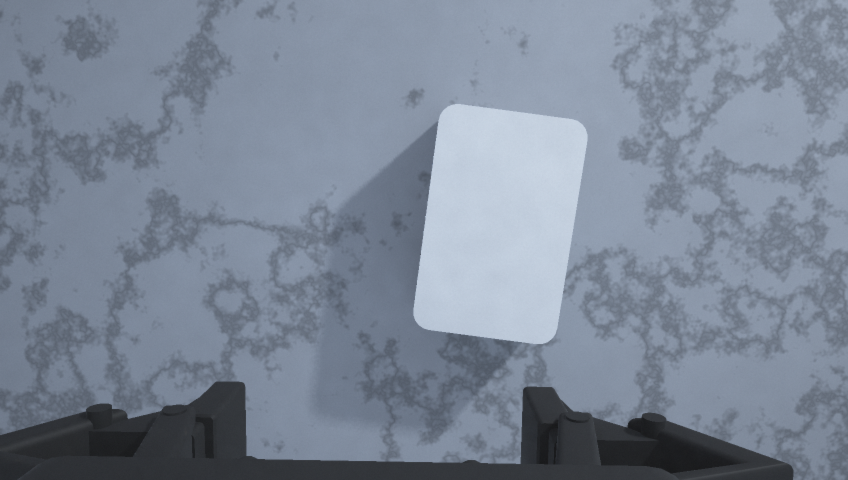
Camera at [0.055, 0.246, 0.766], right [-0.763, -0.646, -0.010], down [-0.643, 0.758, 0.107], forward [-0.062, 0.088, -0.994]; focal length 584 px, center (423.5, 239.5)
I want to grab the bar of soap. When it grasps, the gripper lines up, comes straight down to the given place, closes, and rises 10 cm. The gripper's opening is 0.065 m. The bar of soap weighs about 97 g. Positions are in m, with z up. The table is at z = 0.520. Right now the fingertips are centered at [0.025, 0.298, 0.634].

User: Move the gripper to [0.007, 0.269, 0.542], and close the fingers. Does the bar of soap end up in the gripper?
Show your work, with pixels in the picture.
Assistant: Open fingertips: [402, 300] and [568, 303]
Their height above the table: 0.022 m
Way in: clear.
The fingers overlap it by 0.004 m from their tips.
Width at the pads: 0.057 m
Once gripped, the pads press on it head-on.
Weight: about 97 g
Center of mass: [495, 224], 0.030 m horizontally from the middle of where it's gripped
The pads can hold that.
Answer: Yes.

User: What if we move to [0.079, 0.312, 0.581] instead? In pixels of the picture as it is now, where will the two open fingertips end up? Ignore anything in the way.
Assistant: [138, 284] and [340, 287]

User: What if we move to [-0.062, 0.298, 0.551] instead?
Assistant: [487, 474] and [655, 477]

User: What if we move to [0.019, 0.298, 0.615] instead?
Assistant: [283, 410] and [525, 414]
